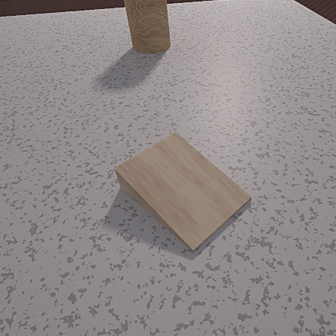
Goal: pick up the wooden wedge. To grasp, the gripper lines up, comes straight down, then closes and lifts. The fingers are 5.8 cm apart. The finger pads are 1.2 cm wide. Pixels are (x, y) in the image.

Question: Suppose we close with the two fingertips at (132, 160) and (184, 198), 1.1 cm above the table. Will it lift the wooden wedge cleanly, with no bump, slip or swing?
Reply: No
